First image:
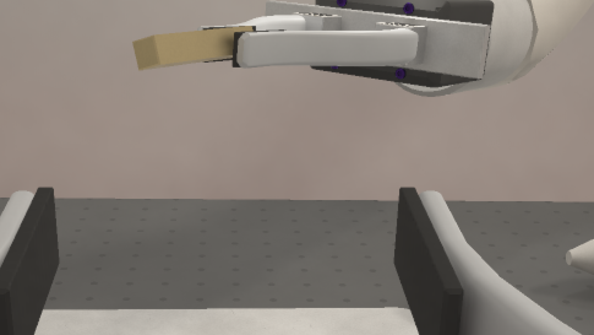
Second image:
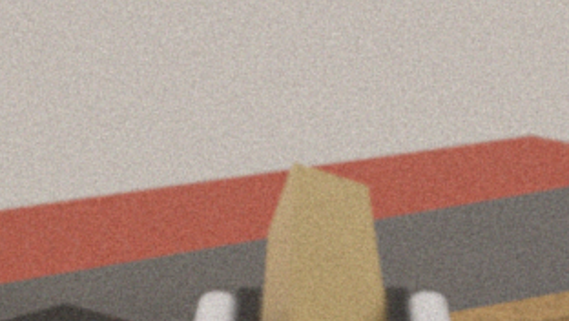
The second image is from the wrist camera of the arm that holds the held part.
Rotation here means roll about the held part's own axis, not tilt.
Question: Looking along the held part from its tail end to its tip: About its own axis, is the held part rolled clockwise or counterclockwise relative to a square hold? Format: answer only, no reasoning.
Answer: Clockwise

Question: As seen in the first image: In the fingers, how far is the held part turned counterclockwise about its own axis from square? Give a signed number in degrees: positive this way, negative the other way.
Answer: 19

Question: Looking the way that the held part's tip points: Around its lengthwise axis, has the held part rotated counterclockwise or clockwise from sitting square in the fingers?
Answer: Clockwise

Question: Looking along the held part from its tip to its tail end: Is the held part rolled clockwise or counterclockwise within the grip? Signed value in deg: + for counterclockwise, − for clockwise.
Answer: 19
